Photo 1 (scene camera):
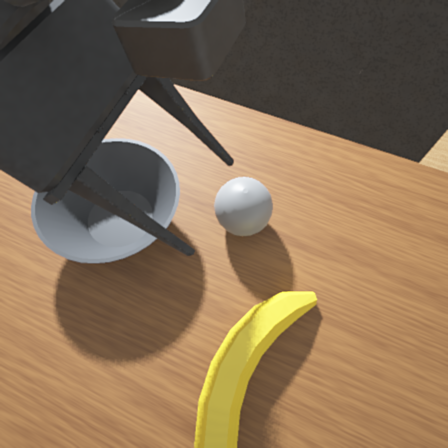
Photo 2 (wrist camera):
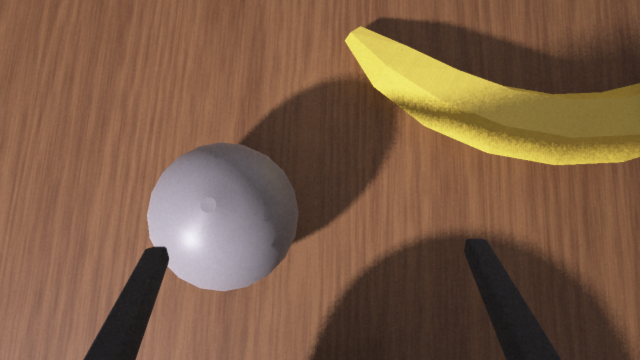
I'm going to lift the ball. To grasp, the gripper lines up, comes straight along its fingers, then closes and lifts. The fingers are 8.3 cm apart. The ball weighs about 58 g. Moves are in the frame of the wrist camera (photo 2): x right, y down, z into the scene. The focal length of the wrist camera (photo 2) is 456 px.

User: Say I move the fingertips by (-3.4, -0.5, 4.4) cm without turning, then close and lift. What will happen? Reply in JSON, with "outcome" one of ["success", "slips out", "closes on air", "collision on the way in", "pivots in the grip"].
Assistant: {"outcome": "success"}
